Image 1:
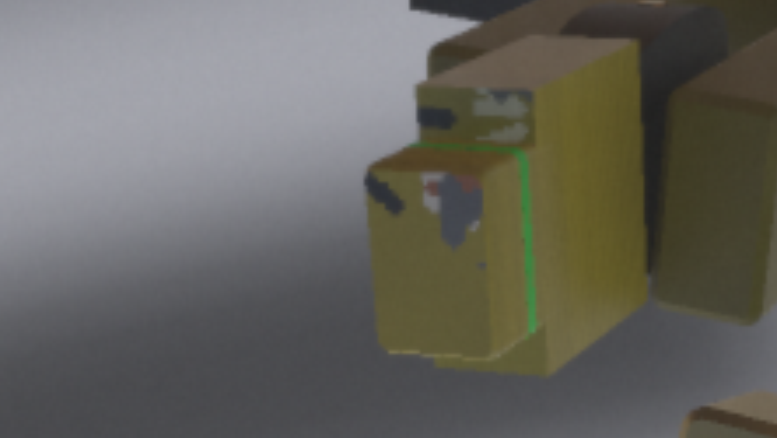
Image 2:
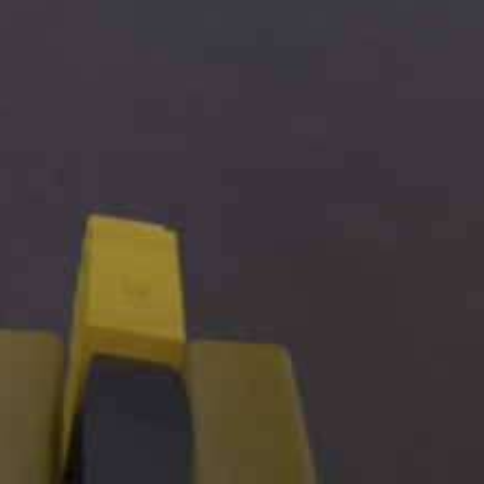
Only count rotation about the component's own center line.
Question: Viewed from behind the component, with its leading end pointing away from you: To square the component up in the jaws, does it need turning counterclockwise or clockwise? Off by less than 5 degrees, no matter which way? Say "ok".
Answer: Counterclockwise
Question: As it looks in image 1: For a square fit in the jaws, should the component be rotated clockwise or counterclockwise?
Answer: Clockwise
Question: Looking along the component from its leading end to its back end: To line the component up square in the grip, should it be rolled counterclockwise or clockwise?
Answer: Clockwise
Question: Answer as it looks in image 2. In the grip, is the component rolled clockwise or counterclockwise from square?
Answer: Clockwise
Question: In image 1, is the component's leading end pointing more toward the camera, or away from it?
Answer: Toward
